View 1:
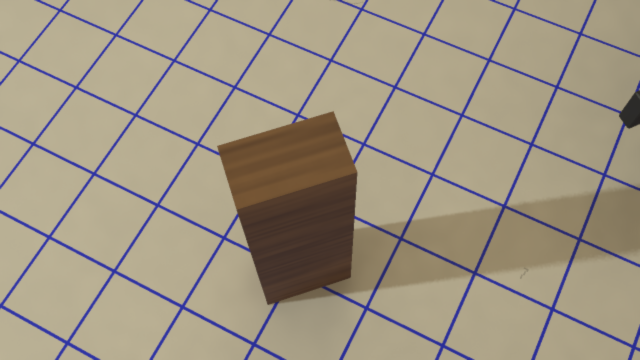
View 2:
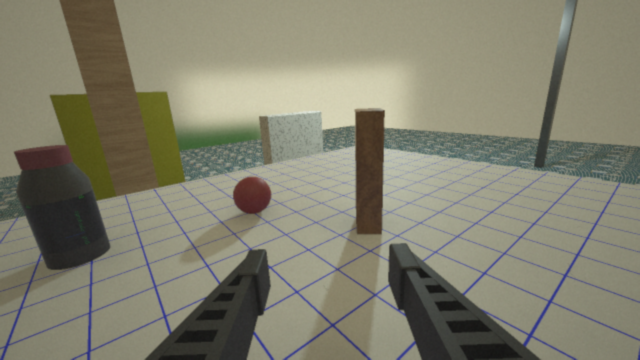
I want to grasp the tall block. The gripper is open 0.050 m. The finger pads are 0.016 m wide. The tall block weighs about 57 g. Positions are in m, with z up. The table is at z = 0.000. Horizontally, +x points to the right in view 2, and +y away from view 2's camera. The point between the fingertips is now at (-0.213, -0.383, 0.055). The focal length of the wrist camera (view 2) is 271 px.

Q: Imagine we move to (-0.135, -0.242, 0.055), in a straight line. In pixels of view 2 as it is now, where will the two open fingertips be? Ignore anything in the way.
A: (381, 170) and (436, 167)

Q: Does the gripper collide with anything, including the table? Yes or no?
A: Yes

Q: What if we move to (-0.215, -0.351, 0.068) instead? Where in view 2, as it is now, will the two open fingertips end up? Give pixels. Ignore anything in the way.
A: (272, 208) and (368, 204)

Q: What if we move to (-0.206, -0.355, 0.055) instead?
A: (292, 234) and (389, 230)

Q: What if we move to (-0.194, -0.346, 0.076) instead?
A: (312, 189) and (407, 185)
